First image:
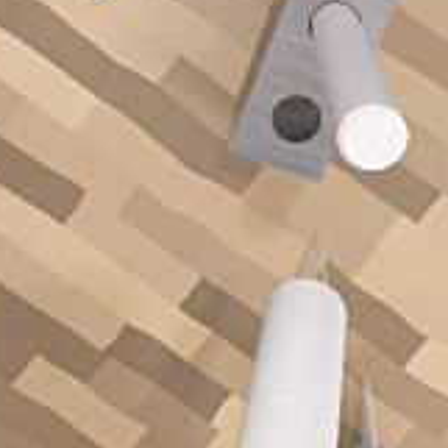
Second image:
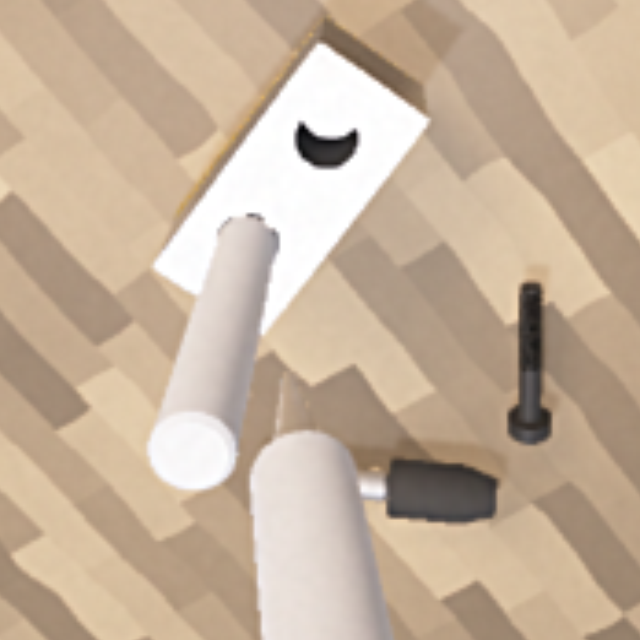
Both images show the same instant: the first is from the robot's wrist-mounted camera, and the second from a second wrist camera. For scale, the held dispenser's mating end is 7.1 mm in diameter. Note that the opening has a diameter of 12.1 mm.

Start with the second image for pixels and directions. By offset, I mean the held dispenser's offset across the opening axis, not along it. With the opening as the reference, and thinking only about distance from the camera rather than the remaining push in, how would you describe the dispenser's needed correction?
Closer to the camera
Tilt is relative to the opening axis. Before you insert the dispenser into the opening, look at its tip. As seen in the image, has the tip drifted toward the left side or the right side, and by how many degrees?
The left side, 8 degrees
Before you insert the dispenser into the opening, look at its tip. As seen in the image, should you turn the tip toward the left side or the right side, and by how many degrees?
The right side, 8 degrees
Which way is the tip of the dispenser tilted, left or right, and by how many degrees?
Left, 8 degrees
